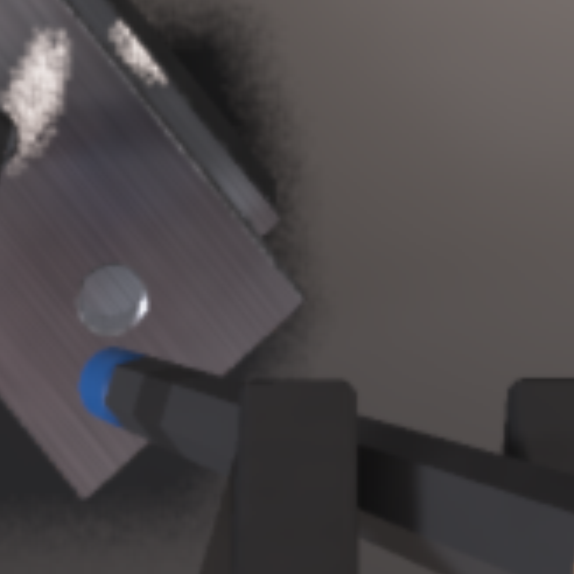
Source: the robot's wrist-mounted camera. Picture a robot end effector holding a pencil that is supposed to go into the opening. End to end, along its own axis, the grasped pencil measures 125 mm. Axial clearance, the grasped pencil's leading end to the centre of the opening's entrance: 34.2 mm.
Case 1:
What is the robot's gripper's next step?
Tilt the pencil's rear end 14° left and 16° farther from the camera, pivoting on its leading end. Move the pencil 3.0 mm farther from the camera. Then guide it straight in.
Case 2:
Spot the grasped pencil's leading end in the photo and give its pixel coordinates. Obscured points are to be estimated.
(109, 382)
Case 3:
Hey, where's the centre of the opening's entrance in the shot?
(111, 299)
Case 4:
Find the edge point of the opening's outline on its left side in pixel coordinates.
(79, 301)
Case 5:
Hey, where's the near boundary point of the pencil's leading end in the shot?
(107, 356)
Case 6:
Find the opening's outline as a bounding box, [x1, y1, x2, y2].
[79, 267, 142, 332]
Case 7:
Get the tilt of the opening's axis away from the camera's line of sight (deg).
19
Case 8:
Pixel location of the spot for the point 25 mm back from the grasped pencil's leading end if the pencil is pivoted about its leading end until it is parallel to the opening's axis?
(107, 488)
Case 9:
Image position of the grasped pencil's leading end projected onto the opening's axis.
(109, 409)
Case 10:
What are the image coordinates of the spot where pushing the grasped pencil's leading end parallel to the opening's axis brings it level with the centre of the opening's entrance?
(110, 276)
